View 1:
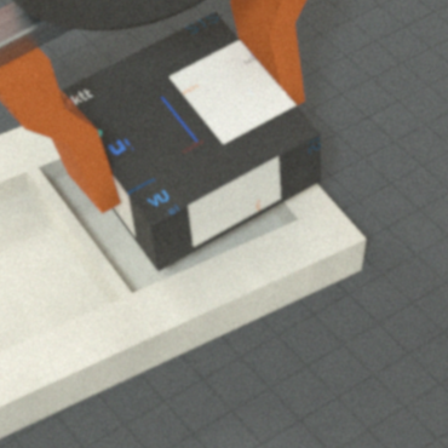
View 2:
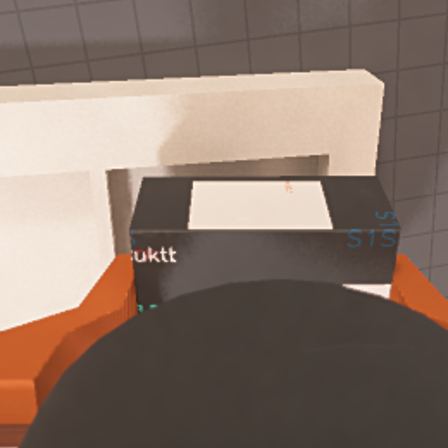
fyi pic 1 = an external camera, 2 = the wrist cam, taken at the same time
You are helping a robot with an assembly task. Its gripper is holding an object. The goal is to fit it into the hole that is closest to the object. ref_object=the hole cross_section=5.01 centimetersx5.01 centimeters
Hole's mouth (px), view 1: (167, 193)
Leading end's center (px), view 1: (190, 162)
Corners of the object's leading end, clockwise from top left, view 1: (63, 143), (220, 62), (321, 182), (158, 273)
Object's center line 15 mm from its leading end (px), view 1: (186, 128)
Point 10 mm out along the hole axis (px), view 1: (167, 166)
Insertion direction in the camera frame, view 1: [-0.04, 0.69, 0.72]
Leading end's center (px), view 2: (258, 269)
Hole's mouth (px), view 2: (222, 258)
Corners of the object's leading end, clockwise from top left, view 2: (143, 175), (377, 175), (353, 348), (157, 349)
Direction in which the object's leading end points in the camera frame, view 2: [-0.02, -0.51, 0.86]
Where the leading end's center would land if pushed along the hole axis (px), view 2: (252, 253)
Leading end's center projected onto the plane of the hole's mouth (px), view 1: (189, 182)

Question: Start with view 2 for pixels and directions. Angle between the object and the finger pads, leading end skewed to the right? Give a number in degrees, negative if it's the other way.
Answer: -1

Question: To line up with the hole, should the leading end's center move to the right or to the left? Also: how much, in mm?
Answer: 7.2 mm left

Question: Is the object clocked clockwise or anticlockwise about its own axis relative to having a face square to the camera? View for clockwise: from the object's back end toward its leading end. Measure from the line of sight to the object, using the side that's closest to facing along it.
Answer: Clockwise

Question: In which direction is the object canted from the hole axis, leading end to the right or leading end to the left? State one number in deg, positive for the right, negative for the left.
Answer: 10

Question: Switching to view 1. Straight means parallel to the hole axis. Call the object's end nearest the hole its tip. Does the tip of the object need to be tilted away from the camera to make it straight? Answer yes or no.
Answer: no

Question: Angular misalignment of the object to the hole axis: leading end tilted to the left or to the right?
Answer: Right

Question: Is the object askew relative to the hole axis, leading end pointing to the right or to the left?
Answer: Right

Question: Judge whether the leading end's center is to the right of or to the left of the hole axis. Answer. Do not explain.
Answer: Right
